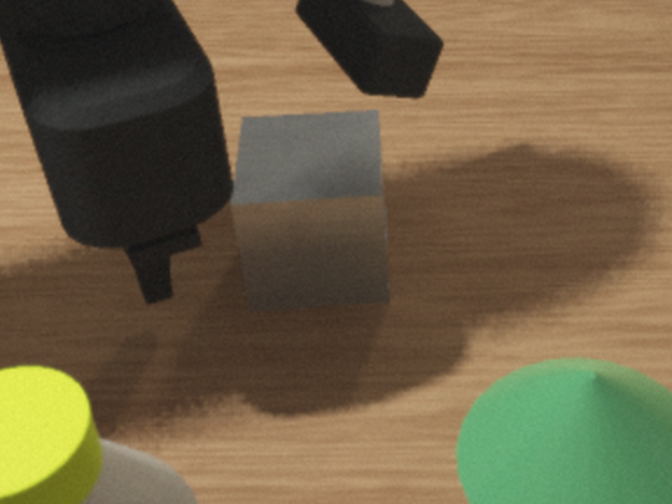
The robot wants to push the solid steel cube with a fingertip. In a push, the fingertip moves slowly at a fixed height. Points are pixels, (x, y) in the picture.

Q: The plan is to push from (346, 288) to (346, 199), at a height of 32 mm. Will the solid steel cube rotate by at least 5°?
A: Yes
